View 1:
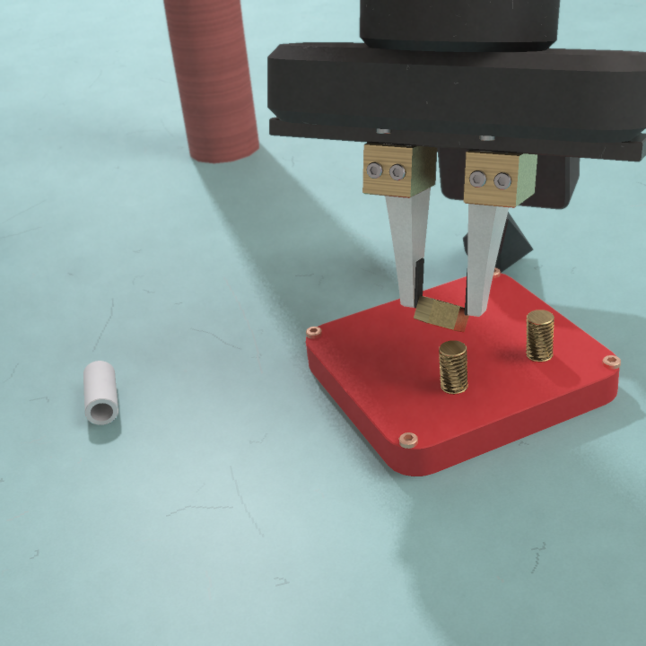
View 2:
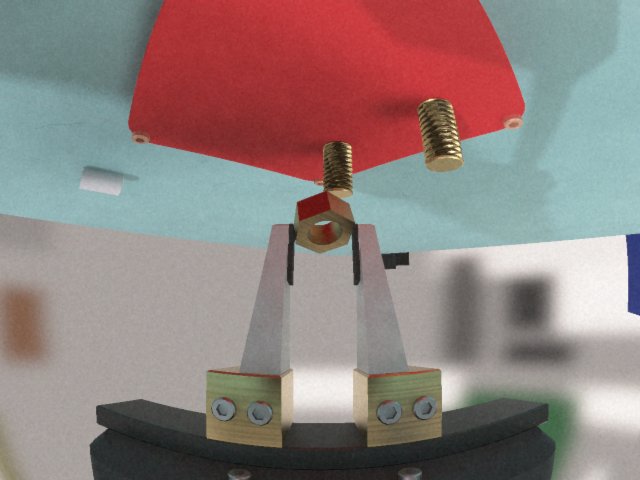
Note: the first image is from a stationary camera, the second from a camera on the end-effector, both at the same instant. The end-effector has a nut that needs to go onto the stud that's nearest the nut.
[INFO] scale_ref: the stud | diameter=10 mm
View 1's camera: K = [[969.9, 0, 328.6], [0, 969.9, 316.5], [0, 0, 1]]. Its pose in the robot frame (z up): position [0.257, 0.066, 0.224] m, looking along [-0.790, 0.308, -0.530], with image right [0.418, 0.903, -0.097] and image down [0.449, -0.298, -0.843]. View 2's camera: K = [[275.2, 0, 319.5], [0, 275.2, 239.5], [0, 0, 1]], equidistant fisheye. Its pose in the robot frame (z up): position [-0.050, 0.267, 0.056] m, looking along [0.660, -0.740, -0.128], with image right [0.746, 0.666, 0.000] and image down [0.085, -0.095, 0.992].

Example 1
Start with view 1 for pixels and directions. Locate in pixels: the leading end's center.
[438, 325]
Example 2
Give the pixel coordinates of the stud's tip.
[452, 347]
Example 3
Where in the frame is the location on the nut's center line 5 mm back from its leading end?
[442, 311]
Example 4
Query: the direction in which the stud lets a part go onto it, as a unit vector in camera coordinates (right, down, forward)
[0.10, 0.84, 0.53]
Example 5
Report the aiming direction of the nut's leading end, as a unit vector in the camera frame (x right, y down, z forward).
[-0.26, 0.96, 0.07]
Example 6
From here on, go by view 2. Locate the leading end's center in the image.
[320, 213]
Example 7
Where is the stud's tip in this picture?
[338, 194]
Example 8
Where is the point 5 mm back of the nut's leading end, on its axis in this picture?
[323, 224]
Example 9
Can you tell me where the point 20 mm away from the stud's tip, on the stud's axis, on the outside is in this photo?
[338, 256]
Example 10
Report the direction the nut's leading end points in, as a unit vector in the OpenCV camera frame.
[-0.13, -0.74, 0.66]
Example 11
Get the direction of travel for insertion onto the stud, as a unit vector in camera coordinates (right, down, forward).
[0.00, -0.99, 0.13]
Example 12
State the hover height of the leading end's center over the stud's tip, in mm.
6.8 mm
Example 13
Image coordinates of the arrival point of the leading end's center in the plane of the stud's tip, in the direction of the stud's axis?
[320, 192]
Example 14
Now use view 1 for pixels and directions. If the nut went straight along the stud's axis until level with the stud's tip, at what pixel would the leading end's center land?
[439, 341]
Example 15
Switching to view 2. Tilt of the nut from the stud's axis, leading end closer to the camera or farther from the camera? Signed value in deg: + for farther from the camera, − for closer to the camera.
34
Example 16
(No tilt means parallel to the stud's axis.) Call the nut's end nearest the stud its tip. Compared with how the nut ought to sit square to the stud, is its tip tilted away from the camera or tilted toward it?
Away from the camera
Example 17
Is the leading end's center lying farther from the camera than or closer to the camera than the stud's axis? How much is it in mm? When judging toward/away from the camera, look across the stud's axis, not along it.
Closer, 2.5 mm
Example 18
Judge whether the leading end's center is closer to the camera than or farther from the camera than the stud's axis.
Closer
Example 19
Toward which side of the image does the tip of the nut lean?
Left
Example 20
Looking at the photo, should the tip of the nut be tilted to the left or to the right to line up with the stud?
To the right.
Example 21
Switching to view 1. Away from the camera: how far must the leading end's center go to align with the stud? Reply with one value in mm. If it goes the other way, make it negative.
-4.0
